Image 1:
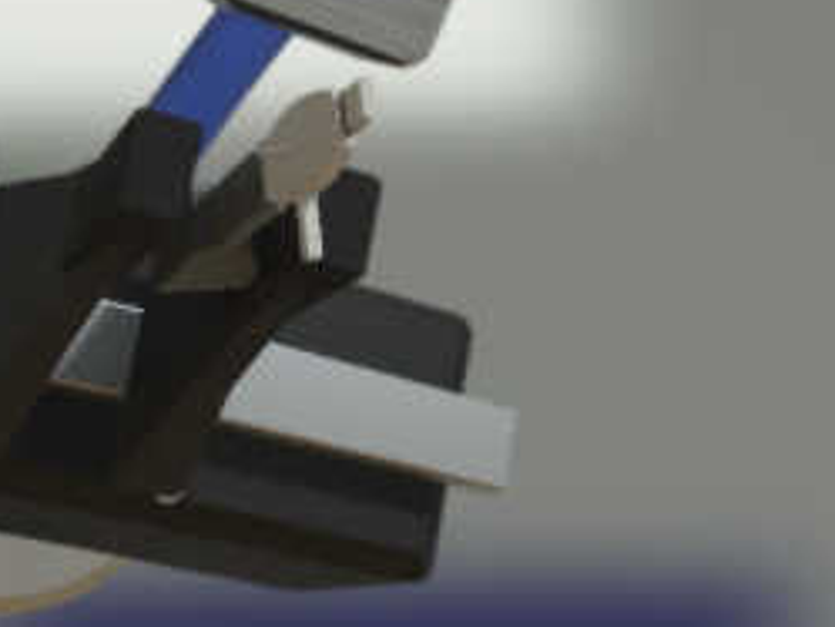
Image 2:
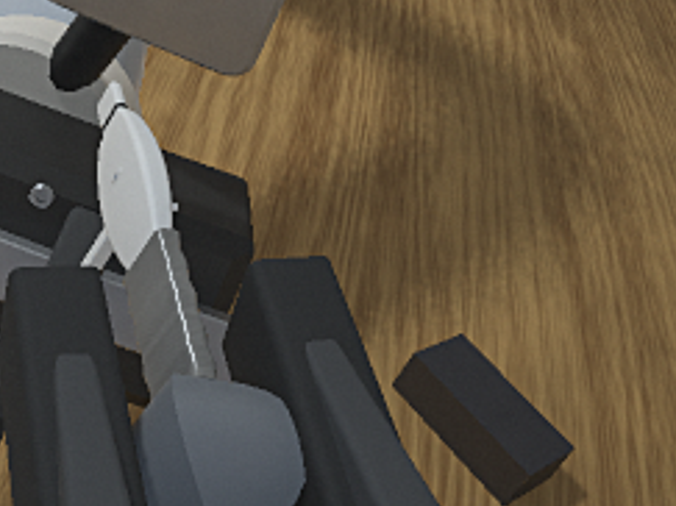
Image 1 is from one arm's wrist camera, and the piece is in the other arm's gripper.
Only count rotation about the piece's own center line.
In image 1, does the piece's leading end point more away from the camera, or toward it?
Toward
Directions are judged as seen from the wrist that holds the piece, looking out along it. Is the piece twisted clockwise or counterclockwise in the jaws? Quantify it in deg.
Clockwise, 17°
